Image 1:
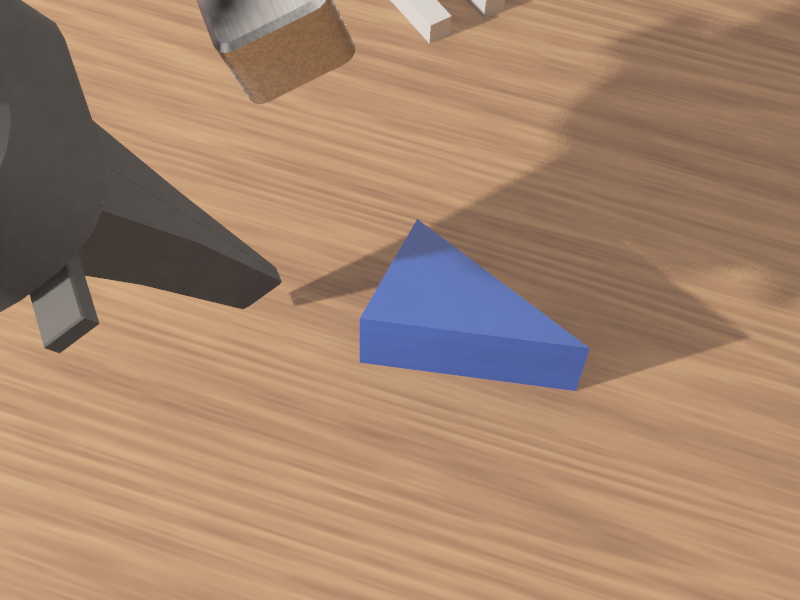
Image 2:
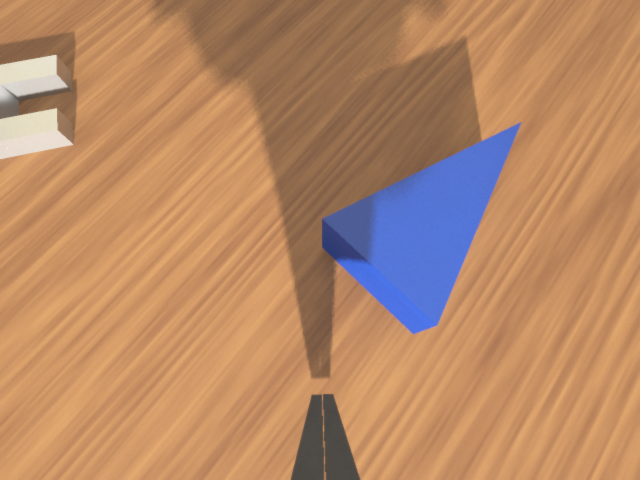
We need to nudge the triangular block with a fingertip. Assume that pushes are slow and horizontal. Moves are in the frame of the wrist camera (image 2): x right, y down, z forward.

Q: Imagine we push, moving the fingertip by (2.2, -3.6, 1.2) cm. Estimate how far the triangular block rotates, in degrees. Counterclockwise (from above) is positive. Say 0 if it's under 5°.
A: 0

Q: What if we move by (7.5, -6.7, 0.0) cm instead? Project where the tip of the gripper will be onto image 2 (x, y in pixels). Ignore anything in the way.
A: (588, 181)
